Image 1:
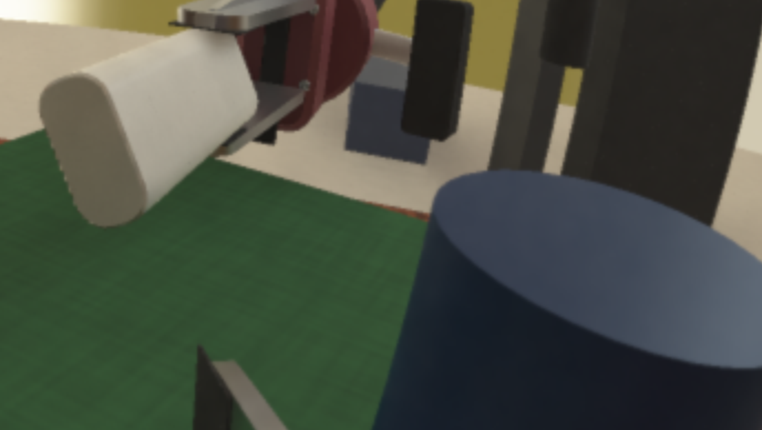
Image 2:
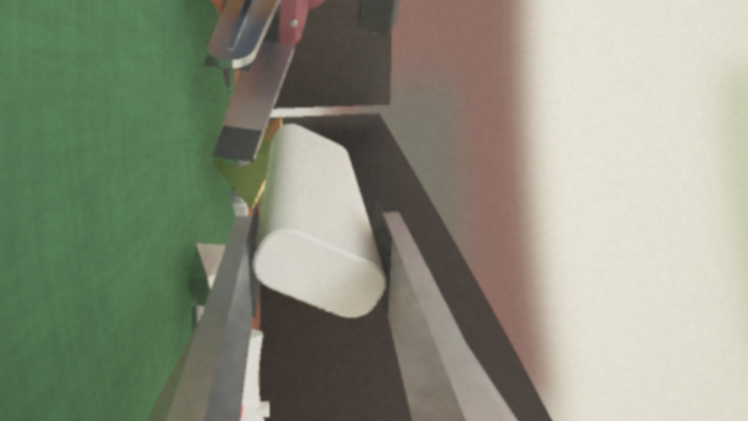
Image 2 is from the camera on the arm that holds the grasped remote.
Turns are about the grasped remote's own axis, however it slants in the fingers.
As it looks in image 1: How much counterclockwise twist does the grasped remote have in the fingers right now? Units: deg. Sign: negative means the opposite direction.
27.4
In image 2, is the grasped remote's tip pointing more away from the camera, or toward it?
away
